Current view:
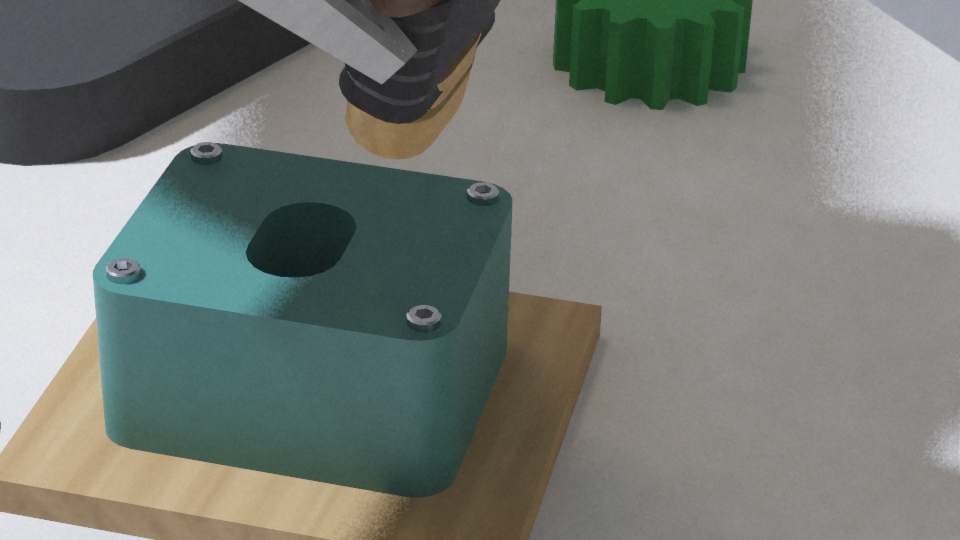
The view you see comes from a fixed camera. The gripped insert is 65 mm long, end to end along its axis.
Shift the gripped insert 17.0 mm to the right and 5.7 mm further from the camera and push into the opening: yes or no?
No. That move goes the wrong way. Tilt the gripped insert's tail end 8° to the left and 21° further from the camera, pivoting on its tip. Roll it 12° anticlockwise, as seen from its tail end. Shift the gripped insert 17.0 mm to the left and 5.7 mm further from the camera. Then push it straight in.
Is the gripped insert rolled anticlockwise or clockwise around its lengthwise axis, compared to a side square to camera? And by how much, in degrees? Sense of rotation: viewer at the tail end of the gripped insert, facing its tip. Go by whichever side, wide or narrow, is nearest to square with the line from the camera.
19° clockwise
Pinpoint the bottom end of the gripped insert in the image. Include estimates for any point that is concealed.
(403,109)
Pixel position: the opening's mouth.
(301,238)
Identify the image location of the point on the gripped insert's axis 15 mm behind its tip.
(418,47)
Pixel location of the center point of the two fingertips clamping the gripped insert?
(452,10)
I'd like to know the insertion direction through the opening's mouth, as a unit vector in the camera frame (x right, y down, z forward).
[-0.03, 0.84, 0.54]
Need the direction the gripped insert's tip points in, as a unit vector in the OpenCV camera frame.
[-0.18, 0.58, 0.79]
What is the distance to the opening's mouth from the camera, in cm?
37.5 cm
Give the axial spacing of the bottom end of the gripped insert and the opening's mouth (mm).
28.1
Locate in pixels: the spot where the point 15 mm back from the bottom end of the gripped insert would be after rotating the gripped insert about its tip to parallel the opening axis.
(404,25)
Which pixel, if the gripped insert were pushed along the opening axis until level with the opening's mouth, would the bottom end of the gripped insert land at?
(402,256)
